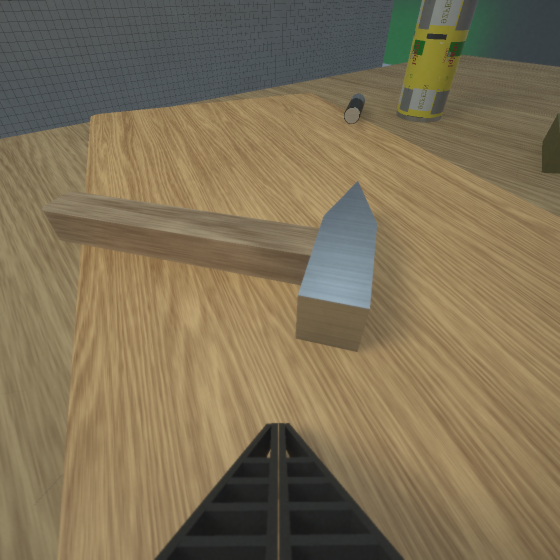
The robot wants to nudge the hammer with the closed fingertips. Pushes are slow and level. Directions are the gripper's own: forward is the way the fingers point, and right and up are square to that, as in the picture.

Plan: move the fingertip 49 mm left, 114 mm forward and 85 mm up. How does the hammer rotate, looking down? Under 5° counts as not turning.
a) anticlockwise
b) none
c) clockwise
c

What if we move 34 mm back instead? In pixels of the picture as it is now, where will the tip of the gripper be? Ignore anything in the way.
[278, 520]

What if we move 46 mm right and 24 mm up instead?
[417, 363]

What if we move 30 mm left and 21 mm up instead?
[186, 372]

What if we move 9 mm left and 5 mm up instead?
[251, 418]
